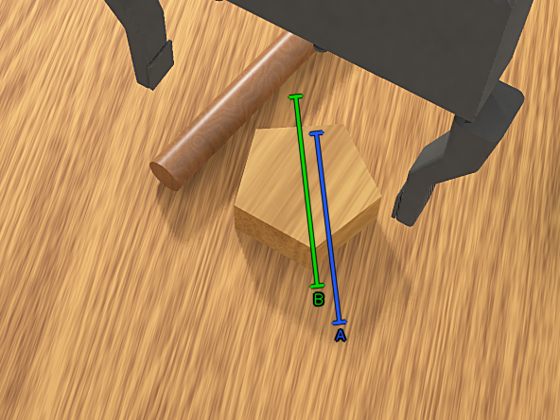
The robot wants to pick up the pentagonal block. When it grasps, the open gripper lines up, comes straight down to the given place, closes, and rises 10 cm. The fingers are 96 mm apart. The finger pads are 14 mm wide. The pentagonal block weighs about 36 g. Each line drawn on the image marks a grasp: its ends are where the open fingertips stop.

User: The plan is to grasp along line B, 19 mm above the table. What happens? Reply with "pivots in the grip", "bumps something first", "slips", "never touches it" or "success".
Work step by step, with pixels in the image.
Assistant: Open fingertips: (295, 96) and (317, 285)
Way in: clear.
The fingers overlap it by 3 mm from their tips.
Width at the pads: 61 mm
Once gripped, the pads press on it head-on.
Weight: about 36 g
Center of mass: (304, 191), 2 mm horizontally from the middle of where it's gripped
The pads can hold that.
Answer: success
